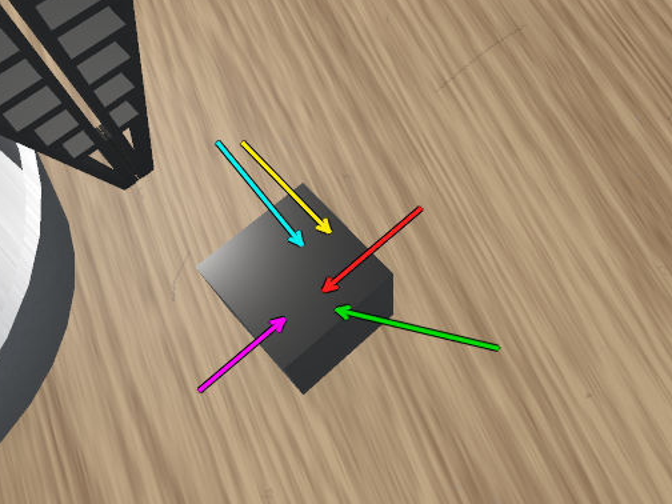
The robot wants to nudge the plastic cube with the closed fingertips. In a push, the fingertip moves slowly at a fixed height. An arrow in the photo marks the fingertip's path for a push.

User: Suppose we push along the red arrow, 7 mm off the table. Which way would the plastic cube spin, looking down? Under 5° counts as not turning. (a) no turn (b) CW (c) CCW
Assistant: a
